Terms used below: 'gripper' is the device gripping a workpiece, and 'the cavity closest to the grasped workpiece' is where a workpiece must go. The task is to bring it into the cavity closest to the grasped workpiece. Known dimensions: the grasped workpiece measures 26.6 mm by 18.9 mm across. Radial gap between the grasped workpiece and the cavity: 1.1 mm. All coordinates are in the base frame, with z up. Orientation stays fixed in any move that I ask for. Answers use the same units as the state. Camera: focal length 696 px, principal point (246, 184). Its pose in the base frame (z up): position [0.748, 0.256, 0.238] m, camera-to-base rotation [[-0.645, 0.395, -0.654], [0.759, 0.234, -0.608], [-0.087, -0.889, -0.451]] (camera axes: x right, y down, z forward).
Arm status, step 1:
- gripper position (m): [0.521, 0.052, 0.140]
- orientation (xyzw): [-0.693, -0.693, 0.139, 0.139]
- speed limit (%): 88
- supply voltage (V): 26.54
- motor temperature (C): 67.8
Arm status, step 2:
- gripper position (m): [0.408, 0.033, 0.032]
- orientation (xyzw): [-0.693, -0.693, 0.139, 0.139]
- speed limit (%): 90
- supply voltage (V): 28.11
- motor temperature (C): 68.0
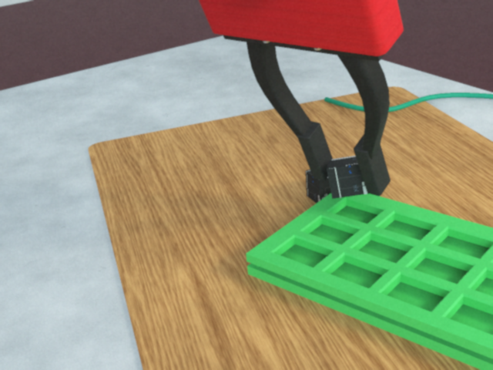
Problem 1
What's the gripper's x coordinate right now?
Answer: 0.408
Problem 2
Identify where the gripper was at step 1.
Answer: [0.521, 0.052, 0.140]
